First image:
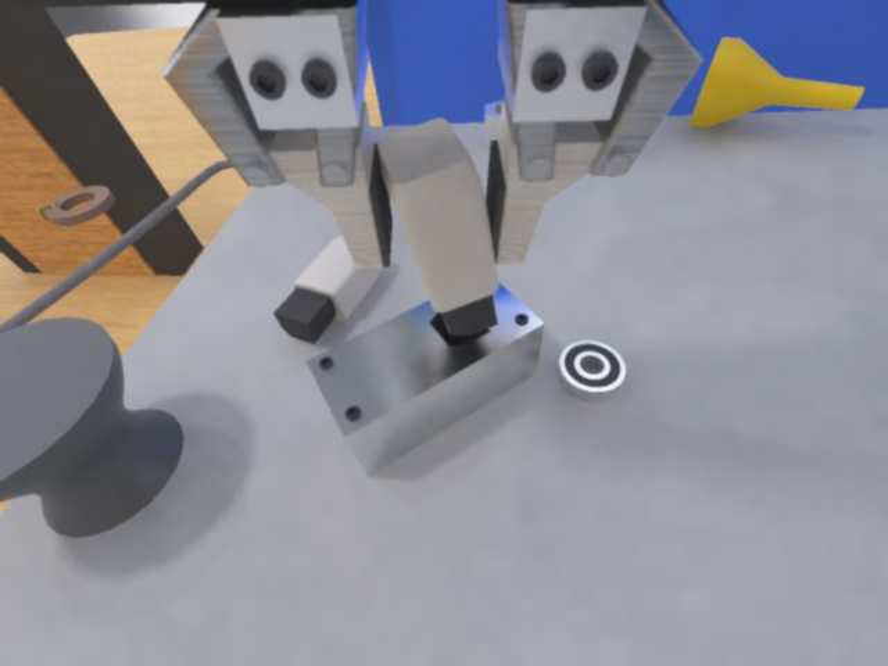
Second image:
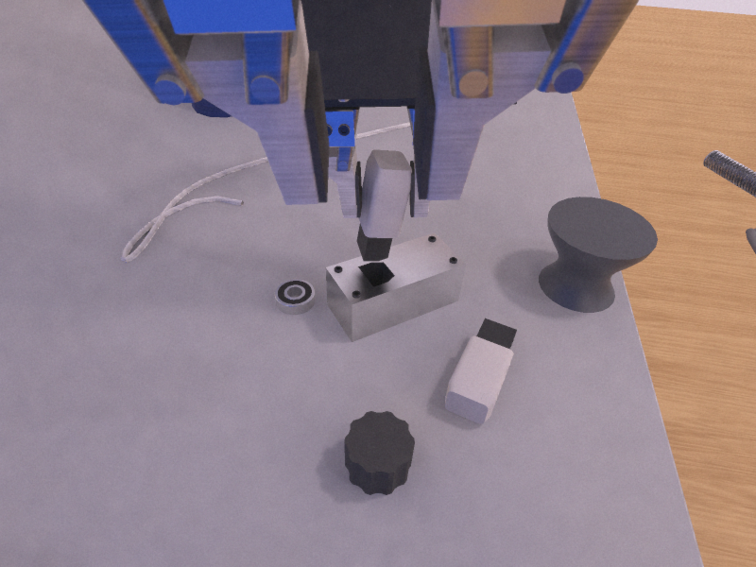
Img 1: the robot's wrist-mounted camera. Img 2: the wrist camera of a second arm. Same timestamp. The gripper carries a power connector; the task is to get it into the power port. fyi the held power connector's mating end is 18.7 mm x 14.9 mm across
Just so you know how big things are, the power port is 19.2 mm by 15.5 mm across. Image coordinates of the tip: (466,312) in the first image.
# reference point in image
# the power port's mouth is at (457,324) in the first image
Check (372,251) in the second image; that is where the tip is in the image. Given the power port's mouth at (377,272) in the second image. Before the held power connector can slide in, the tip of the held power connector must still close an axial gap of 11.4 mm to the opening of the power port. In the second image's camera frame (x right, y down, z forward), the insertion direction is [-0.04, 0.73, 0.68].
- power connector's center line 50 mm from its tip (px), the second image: (389,172)
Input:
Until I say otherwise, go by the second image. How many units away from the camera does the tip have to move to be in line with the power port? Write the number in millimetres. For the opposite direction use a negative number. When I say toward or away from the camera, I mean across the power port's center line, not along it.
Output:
-5
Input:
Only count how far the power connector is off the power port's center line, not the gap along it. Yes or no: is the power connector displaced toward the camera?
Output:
No
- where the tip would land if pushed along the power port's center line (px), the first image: (467,335)
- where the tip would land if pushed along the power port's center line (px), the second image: (372,266)
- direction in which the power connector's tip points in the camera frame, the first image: [0.21, 0.58, 0.79]
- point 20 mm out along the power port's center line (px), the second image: (378,245)
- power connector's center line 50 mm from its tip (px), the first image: (428,176)
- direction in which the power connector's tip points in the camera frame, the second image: [-0.17, 0.76, 0.63]
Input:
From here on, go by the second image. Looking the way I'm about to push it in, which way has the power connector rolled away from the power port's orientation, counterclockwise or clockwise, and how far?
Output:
Clockwise, 16°.
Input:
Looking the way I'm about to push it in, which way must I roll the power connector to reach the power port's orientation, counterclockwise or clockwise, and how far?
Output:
Counterclockwise, 16°.
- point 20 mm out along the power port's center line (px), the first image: (453,282)
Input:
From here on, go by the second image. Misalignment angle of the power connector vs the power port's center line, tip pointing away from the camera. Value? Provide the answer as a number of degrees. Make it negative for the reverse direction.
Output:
-4
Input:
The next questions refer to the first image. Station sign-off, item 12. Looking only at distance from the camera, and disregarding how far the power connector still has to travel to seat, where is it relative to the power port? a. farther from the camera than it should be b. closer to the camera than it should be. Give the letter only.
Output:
b
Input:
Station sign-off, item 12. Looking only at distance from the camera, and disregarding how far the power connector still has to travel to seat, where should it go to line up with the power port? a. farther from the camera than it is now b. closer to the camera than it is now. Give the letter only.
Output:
a
